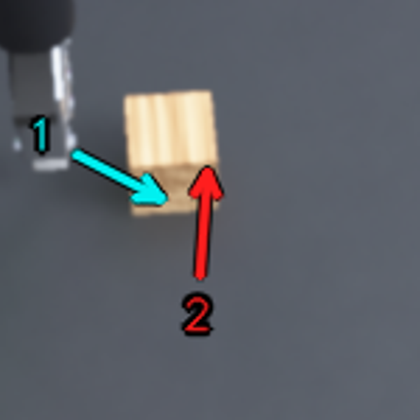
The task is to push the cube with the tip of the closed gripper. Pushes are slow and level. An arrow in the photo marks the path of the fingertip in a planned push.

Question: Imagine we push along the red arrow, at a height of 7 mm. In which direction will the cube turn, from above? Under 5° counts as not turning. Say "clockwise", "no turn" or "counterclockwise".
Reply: counterclockwise
